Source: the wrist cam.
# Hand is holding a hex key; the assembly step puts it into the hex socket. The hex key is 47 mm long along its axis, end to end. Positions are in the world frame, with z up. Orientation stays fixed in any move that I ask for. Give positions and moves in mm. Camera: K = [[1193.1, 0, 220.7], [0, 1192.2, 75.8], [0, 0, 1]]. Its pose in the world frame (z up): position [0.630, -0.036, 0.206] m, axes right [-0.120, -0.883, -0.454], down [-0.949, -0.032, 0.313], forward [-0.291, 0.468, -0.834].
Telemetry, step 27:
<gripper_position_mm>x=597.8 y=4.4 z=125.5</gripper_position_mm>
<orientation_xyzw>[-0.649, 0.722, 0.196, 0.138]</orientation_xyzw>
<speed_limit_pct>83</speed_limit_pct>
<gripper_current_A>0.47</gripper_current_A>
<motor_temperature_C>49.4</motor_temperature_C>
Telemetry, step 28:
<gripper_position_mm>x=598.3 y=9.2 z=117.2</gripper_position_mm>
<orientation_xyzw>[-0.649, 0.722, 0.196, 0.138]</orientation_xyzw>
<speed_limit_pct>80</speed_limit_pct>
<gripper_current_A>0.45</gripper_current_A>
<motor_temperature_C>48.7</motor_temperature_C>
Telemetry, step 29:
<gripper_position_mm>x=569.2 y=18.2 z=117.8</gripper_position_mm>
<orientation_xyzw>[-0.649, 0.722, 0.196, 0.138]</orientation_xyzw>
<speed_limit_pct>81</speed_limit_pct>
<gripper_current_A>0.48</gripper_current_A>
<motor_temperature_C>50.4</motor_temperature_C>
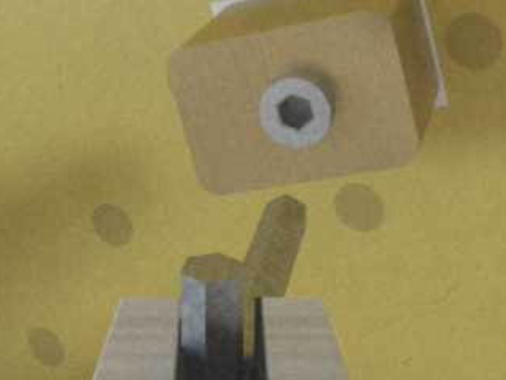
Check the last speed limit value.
81%
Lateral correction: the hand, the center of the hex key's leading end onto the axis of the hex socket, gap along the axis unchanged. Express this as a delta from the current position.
x=-1.2 y=8.5 z=1.8
